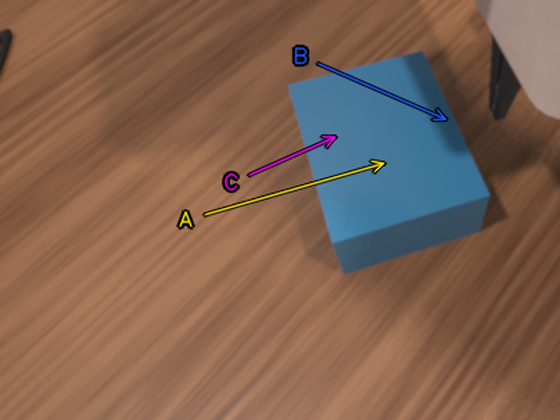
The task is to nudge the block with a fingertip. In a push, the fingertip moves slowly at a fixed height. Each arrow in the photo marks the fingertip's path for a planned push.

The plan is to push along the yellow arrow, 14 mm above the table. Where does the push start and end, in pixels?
From (204, 214) to (383, 163)

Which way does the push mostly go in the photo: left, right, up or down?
right

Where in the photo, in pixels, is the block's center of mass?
(384, 159)

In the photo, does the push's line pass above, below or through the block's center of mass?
Through it

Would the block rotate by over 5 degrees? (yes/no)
no
